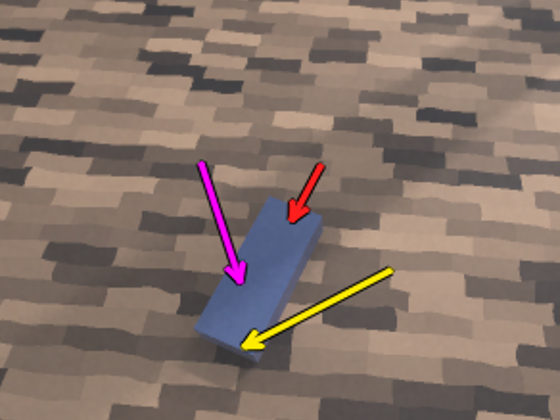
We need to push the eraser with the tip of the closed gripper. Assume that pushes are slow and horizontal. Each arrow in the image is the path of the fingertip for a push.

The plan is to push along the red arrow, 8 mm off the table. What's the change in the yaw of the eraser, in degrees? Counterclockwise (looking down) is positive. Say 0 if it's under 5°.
0
